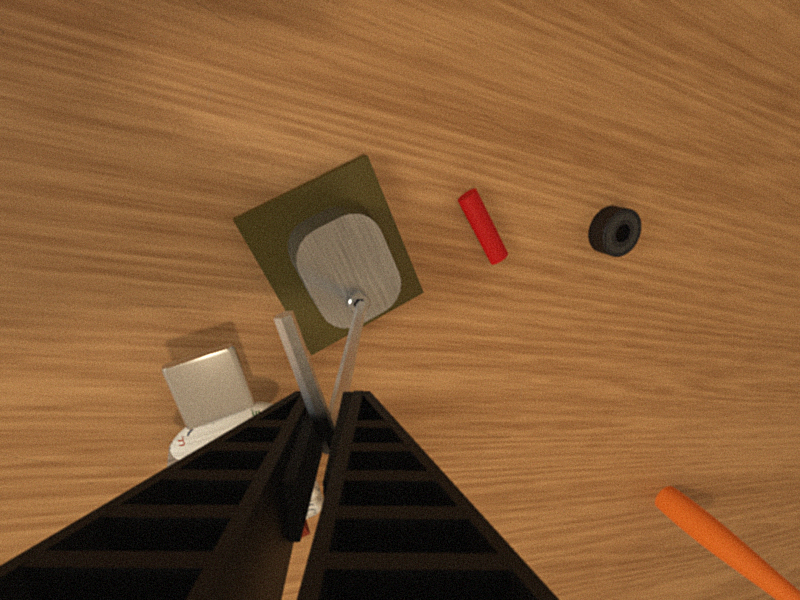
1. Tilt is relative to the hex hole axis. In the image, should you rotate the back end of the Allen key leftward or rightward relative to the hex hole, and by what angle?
Rightward, 21.6°
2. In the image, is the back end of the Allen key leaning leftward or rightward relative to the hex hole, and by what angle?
Leftward, 21.6°
